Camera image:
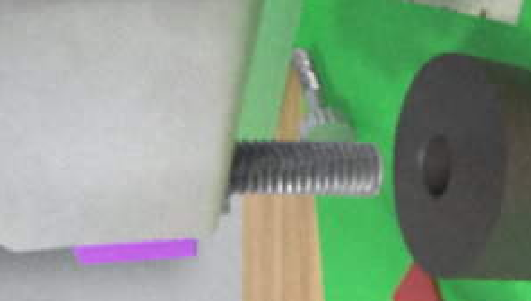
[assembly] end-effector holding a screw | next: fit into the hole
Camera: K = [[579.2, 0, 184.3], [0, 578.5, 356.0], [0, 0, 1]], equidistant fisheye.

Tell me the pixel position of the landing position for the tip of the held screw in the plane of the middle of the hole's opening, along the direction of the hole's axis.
(415, 173)
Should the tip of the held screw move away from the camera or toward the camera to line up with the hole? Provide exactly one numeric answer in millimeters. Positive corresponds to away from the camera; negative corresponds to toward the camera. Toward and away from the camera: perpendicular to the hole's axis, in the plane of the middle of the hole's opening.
-8.0
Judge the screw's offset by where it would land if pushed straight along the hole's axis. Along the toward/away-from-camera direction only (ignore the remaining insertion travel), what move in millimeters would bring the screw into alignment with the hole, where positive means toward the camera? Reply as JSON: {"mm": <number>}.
{"mm": 8.0}
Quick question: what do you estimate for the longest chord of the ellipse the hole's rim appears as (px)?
62 px
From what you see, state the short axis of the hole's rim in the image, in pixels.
30 px
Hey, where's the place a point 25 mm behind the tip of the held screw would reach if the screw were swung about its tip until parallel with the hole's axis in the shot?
(257, 164)
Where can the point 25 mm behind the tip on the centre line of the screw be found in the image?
(257, 167)
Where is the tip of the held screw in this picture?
(373, 170)
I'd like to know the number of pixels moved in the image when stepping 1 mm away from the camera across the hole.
2.4
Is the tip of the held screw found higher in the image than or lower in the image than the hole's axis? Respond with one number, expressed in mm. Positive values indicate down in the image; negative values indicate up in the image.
+2.0
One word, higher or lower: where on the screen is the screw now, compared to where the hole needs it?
lower
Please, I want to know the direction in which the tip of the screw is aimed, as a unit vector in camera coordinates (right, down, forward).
[1.00, -0.05, 0.07]
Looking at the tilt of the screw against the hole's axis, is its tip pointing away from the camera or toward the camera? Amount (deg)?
Toward, 1°
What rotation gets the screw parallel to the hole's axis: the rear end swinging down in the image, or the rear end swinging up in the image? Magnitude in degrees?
Up, 1°
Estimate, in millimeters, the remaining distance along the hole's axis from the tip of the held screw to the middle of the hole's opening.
10.1 mm
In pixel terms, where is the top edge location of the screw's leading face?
(373, 143)
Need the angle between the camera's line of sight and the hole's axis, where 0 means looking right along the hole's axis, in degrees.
61°
